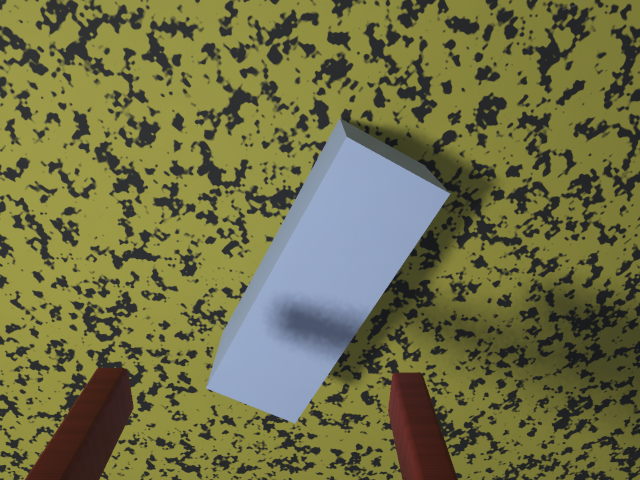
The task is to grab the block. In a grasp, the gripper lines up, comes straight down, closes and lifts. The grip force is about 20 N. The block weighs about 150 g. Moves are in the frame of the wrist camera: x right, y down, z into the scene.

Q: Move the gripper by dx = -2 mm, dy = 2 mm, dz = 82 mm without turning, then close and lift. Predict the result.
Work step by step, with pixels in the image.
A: Open fingertips: (204, 332) and (355, 334)
Their height above the table: 17 mm
Way in: clear.
The fingers overlap it by 21 mm from their tips.
Width at the pads: 49 mm
Once gripped, the pads press on it head-on.
Weight: about 150 g
Center of mass: (316, 275), 33 mm horizontally from the middle of where it's gripped
The pads can hold that.
Answer: It's held firmly, and lifts cleanly.

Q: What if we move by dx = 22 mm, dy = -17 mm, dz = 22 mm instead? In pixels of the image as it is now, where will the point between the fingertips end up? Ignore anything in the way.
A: (345, 310)

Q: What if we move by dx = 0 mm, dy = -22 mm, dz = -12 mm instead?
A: (255, 308)

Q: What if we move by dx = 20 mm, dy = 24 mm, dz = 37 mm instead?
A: (337, 428)

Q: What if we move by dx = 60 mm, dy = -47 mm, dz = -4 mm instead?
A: (508, 201)
